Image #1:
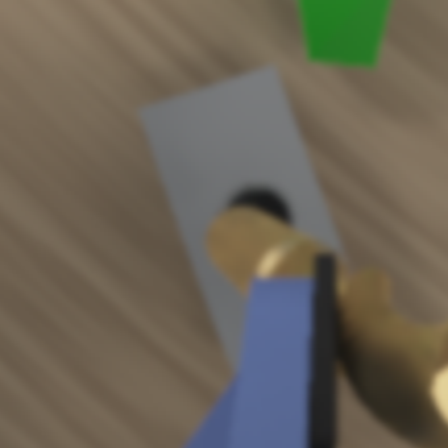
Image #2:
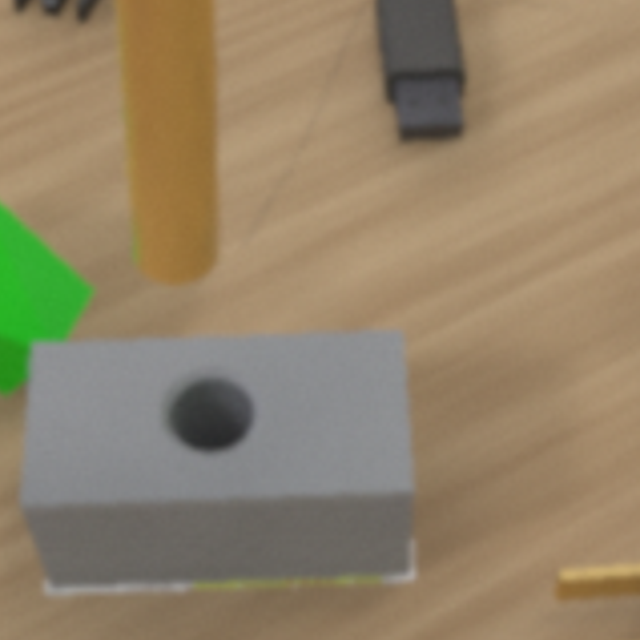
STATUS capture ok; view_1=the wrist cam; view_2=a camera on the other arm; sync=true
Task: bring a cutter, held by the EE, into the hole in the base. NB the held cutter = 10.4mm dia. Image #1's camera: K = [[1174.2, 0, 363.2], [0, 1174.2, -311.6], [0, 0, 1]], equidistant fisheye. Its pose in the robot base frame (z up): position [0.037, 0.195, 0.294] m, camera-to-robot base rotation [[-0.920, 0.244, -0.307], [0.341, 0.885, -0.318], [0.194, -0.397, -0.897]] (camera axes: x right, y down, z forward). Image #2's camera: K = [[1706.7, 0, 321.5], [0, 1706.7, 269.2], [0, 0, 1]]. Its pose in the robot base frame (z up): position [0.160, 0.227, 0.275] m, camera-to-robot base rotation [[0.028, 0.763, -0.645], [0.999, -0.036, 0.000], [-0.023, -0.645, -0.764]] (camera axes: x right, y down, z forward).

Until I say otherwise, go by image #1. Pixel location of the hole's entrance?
(258, 221)
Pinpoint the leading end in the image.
(240, 241)
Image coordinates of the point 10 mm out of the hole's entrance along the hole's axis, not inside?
(258, 225)
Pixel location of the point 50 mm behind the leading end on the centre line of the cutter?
(307, 288)
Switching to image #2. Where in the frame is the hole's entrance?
(211, 410)
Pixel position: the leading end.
(176, 258)
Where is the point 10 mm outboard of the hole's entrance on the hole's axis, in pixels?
(206, 374)
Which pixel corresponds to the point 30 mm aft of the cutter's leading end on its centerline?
(168, 72)
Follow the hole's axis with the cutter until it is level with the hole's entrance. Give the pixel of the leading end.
(203, 427)
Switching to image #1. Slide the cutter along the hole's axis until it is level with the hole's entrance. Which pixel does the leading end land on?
(242, 220)
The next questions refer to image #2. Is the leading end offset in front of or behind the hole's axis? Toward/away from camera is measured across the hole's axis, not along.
in front
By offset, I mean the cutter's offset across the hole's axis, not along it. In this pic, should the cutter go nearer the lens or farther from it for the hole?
Farther
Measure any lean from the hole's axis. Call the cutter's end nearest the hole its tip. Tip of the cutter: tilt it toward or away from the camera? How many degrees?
Away, 7.1°
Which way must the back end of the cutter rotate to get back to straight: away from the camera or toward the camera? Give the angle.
Toward the camera, 7.1°
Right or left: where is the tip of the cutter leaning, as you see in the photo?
left
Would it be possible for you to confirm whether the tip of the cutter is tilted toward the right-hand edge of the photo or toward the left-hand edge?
It is tilted toward the left-hand edge.
